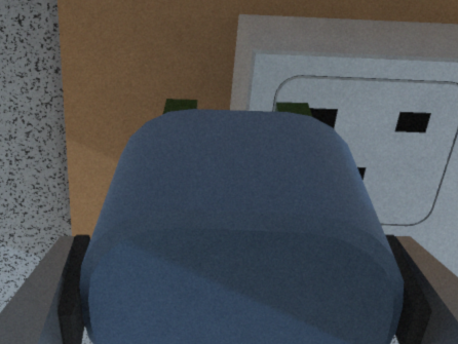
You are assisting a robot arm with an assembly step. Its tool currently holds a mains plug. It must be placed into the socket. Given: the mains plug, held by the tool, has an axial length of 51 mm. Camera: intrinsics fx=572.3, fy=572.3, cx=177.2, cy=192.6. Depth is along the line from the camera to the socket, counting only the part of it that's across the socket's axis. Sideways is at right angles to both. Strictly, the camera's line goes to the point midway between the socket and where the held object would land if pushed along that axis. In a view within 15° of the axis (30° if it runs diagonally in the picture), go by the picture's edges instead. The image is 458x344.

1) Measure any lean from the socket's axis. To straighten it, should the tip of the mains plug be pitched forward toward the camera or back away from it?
The tip should be pitched forward toward the camera.
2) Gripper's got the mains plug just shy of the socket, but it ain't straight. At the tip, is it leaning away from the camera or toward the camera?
Away
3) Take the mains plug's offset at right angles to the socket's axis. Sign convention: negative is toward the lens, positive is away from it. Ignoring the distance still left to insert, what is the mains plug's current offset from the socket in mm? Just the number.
-22
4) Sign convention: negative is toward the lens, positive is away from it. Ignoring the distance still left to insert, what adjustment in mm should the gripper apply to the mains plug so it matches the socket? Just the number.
22
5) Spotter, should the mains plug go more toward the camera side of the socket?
No
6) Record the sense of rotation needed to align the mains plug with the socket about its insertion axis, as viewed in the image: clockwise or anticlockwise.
clockwise
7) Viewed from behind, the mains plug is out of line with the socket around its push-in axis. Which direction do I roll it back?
Clockwise
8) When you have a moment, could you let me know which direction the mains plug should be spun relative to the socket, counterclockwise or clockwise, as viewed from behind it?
Clockwise
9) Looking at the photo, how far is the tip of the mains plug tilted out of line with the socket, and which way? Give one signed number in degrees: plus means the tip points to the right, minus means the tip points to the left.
4°
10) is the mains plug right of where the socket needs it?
no
